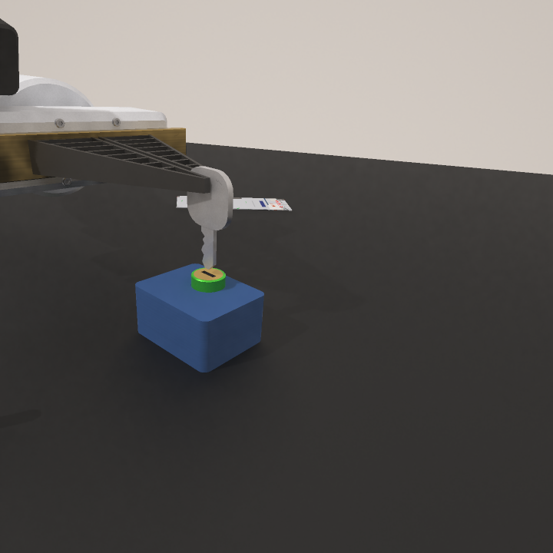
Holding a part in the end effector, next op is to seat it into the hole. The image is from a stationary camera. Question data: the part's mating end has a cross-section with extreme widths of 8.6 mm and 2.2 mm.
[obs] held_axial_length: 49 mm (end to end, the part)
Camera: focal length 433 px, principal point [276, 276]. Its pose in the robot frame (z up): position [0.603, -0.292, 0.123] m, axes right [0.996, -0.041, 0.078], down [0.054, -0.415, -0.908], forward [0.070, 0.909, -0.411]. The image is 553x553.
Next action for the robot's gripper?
It's lined up and straight, so push it straight in.
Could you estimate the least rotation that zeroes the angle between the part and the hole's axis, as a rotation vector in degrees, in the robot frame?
[0, 0, 0]
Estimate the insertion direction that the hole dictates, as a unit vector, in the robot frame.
[0.00, 0.00, -1.00]
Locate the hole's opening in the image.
[208, 274]
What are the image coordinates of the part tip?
[208, 268]
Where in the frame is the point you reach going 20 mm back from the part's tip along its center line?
[208, 229]
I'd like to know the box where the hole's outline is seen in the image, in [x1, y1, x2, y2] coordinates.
[200, 270, 216, 277]
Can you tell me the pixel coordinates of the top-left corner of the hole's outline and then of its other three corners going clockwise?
[200, 272], [204, 270], [216, 276], [212, 277]
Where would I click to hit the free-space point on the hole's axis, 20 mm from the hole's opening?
[209, 236]
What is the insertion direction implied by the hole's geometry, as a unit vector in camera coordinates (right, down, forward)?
[-0.08, 0.91, 0.41]
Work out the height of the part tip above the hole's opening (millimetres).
3 mm
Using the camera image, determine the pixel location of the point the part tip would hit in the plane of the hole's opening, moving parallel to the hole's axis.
[208, 274]
